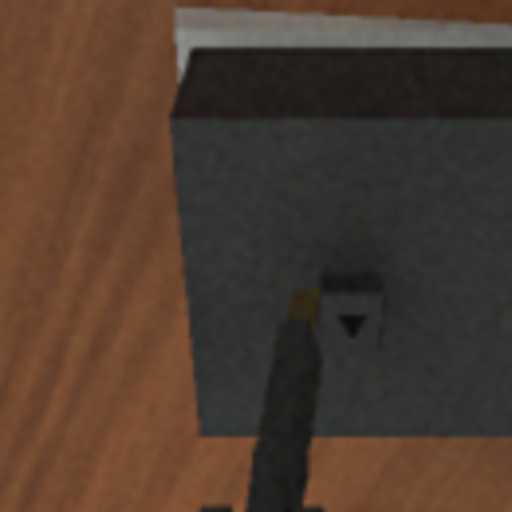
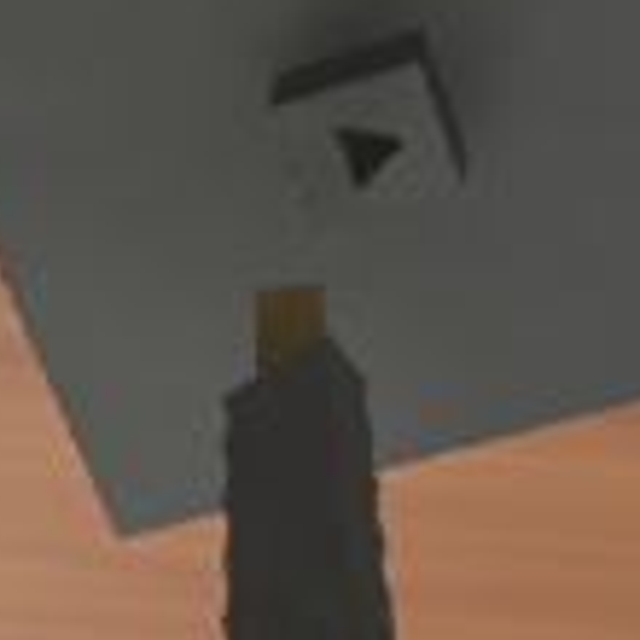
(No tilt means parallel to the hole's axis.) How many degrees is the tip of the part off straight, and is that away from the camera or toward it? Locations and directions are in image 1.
6°, toward the camera
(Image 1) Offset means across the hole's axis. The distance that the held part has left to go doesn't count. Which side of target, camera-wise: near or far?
Near.
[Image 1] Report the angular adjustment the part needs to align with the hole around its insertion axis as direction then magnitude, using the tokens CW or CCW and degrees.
CW 15
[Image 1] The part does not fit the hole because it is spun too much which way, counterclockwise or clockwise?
counterclockwise
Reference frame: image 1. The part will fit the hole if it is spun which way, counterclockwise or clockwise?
clockwise
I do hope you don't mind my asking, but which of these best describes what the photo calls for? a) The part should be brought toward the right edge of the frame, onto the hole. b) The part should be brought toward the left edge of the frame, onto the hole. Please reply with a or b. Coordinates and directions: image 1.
a
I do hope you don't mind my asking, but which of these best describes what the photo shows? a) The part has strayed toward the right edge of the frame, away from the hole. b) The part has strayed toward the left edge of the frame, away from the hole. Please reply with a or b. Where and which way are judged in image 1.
b
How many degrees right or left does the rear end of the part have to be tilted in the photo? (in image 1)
4° right.
